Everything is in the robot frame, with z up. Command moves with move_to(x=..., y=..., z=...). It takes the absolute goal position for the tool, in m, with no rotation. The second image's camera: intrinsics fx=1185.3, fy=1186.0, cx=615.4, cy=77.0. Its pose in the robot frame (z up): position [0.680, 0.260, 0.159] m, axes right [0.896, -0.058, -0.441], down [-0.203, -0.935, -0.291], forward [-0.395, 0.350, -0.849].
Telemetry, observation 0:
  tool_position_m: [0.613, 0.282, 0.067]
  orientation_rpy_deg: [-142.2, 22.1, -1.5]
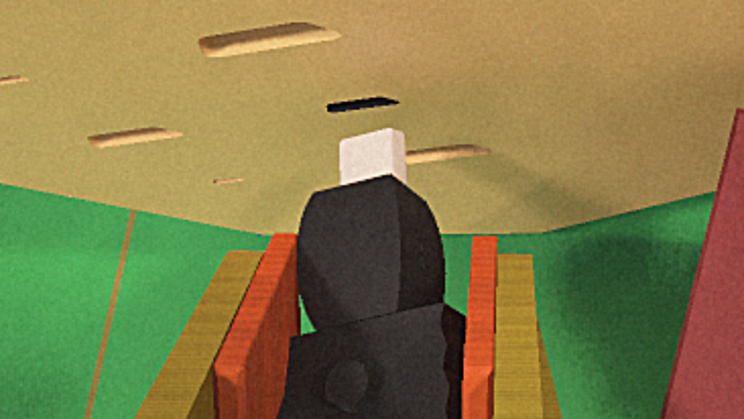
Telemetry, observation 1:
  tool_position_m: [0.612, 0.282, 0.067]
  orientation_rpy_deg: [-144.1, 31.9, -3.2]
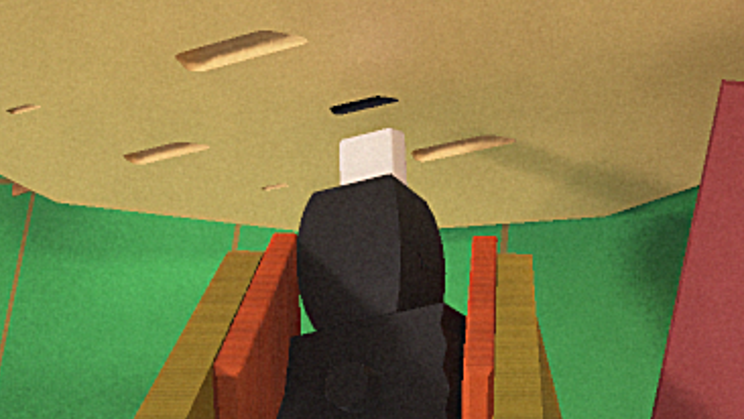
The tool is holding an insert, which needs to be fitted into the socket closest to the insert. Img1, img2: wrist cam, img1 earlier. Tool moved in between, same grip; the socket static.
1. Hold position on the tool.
move_to(x=0.612, y=0.282, z=0.067)
